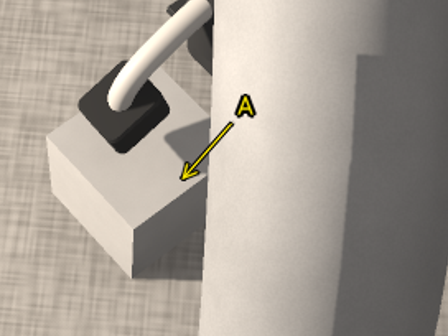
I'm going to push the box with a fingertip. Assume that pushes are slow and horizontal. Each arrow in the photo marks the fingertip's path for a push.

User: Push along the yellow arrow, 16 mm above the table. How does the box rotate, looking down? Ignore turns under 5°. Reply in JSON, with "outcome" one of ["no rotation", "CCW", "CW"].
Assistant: {"outcome": "CW"}
